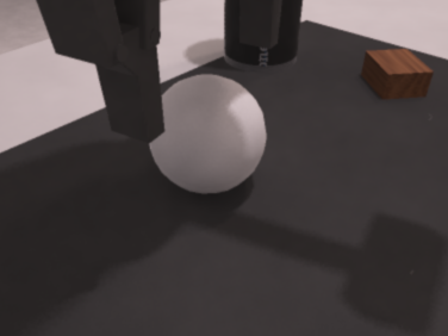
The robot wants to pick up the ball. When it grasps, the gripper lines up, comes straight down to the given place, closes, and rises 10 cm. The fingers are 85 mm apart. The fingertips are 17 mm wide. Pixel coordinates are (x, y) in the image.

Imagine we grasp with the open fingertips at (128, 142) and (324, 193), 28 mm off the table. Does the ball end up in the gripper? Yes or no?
No
